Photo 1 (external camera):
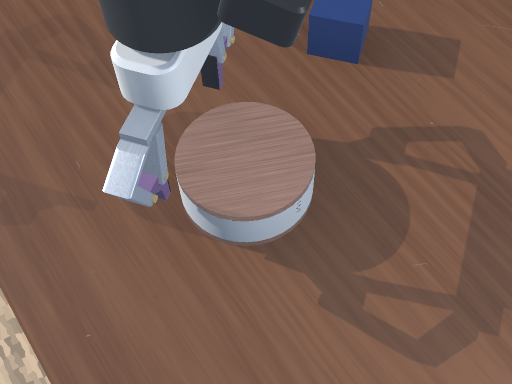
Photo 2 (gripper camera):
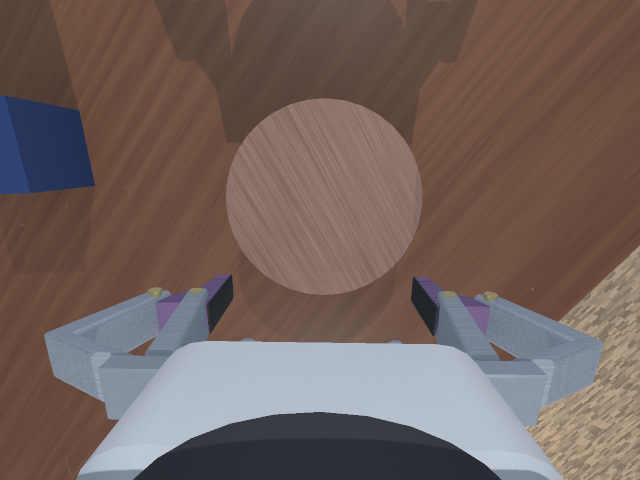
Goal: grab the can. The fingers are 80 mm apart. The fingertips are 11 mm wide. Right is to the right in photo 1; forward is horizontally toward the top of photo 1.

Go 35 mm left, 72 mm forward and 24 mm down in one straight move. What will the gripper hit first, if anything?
Nothing
